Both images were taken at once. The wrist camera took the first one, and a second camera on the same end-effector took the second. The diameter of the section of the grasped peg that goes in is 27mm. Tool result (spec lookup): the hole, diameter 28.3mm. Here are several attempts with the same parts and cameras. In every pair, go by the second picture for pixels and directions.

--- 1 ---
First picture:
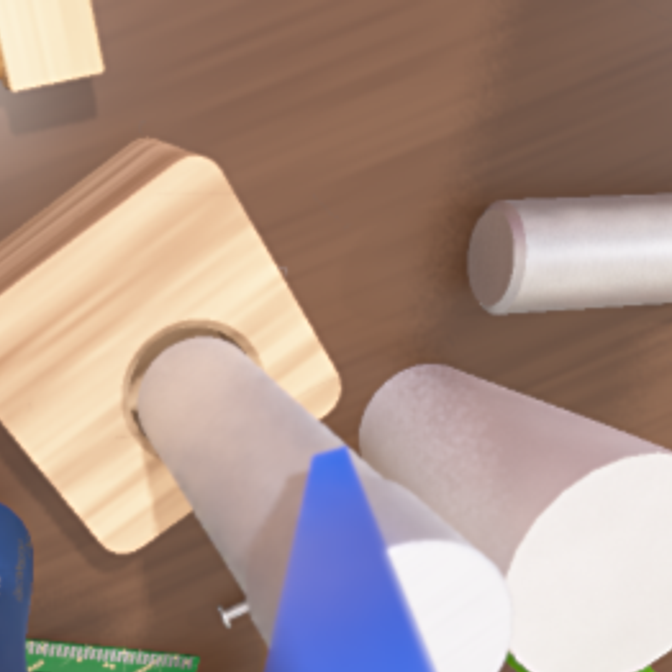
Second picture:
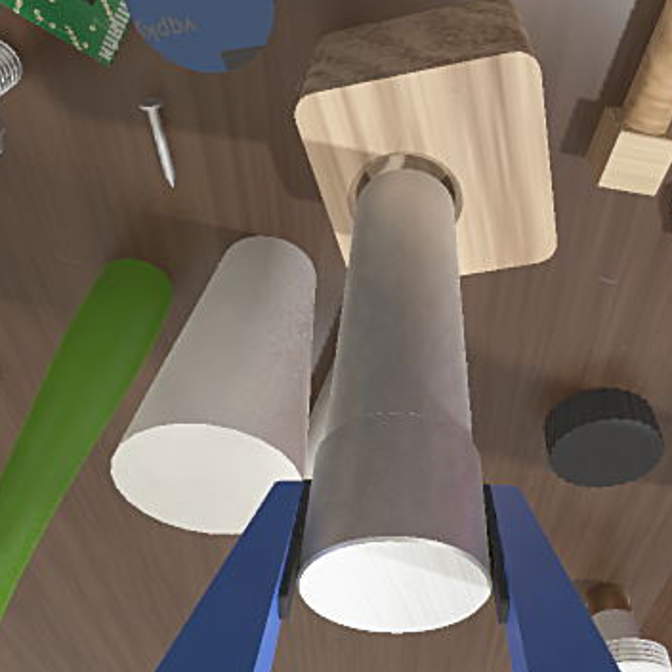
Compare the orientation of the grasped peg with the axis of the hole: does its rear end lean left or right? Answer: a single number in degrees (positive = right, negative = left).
0
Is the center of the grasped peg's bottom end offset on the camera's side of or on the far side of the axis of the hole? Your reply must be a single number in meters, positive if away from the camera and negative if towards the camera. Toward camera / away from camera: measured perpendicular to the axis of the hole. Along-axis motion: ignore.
0.0000
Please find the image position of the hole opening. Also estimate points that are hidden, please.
(405, 203)
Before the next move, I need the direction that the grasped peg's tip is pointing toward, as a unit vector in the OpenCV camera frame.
[0.00, -0.63, 0.78]

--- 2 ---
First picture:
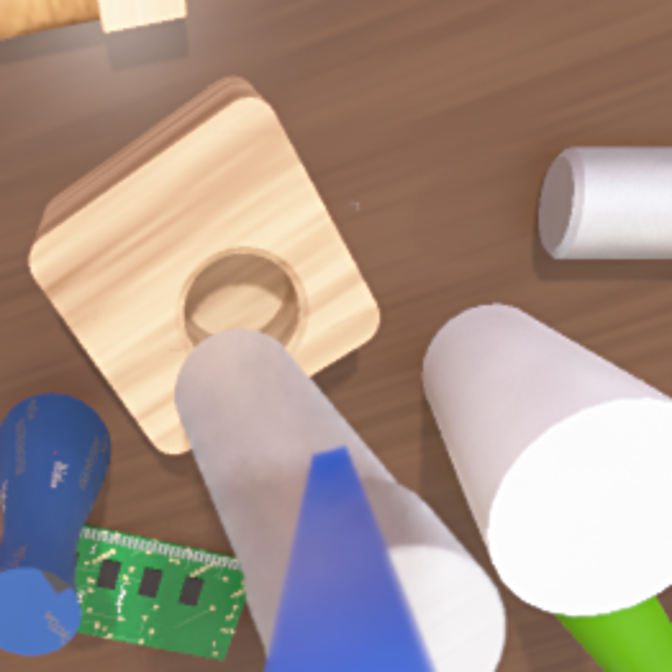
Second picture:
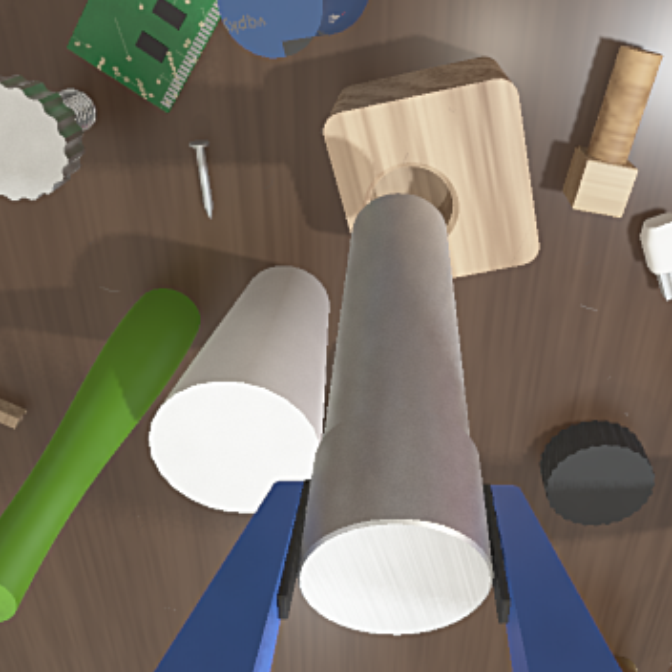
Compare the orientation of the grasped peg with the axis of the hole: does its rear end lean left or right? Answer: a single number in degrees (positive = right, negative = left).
1
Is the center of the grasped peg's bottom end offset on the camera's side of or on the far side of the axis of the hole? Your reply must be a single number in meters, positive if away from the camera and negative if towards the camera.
-0.0060
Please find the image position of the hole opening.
(411, 208)
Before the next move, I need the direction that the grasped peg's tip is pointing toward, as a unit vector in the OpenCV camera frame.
[-0.01, -0.55, 0.83]

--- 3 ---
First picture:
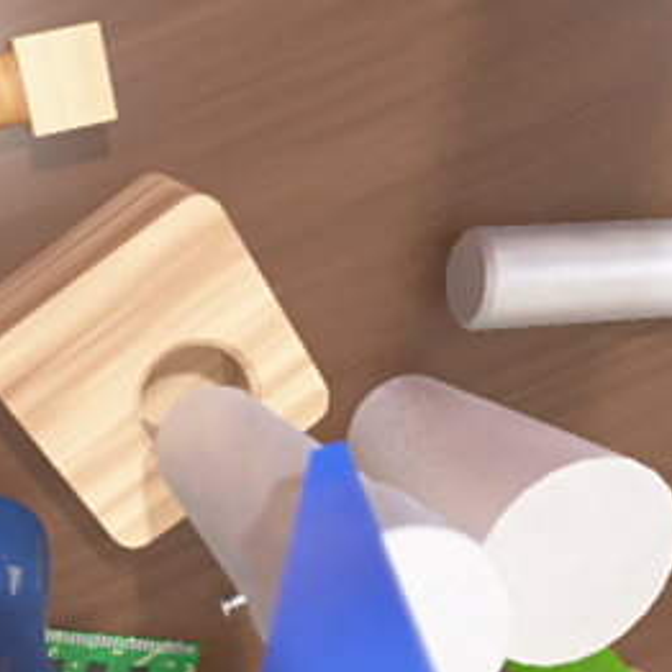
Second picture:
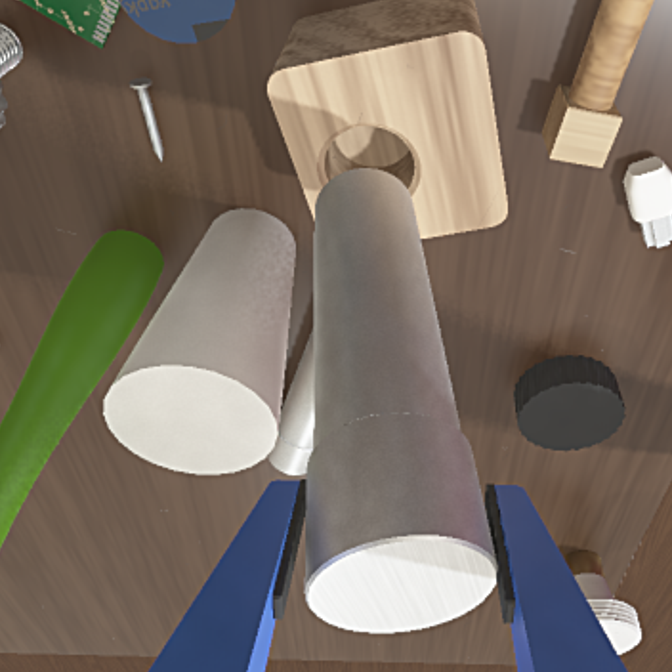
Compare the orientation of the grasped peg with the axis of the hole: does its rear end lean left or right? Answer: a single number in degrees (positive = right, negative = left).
7
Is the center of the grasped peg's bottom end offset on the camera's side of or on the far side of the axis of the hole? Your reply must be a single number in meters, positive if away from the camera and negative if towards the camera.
-0.0033
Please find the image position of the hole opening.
(369, 171)
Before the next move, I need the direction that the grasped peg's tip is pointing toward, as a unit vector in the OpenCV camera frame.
[-0.11, -0.63, 0.77]
